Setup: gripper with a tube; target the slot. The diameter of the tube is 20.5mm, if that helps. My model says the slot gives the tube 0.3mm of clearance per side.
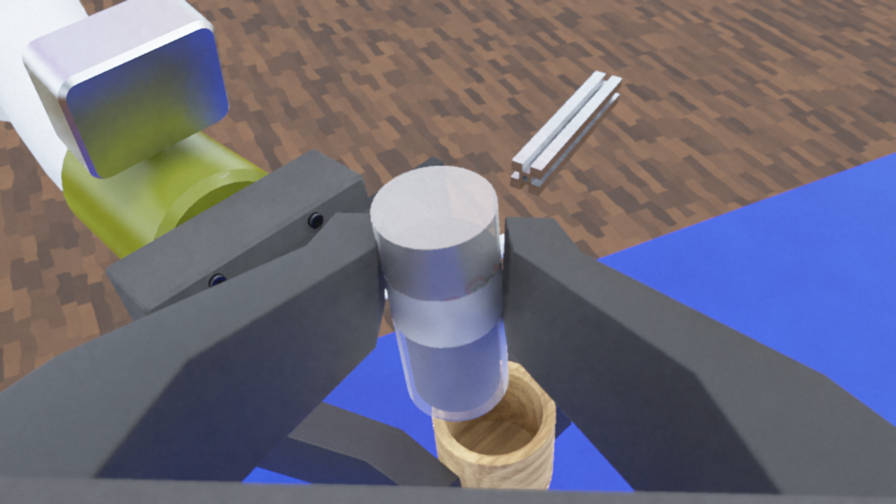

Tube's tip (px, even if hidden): (458, 381)
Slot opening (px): (493, 408)
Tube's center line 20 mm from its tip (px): (449, 315)
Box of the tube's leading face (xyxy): [413, 345, 503, 419]
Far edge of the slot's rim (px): (489, 368)
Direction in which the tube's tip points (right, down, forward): [0.09, 0.72, 0.69]
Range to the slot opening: 16.7 cm
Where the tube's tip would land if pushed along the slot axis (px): (461, 410)
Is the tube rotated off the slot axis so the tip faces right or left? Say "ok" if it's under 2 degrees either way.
ok
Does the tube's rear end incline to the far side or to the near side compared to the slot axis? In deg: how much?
1 degree to the far side
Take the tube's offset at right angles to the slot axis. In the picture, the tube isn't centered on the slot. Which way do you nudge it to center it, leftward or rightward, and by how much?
Rightward, 6.8 mm
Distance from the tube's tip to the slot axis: 6.8 mm
